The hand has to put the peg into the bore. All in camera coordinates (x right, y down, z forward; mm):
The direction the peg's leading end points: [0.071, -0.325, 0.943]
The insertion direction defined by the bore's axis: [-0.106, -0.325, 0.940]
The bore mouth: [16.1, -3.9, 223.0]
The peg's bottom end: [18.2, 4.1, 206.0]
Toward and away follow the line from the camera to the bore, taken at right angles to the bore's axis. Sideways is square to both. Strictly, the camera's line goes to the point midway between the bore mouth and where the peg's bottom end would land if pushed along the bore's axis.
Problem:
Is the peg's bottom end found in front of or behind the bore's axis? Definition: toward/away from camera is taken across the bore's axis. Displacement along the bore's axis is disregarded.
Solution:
Behind
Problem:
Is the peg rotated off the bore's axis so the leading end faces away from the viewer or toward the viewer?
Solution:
Away
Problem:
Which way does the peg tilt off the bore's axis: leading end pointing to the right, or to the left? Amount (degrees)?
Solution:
Right, 9 deg
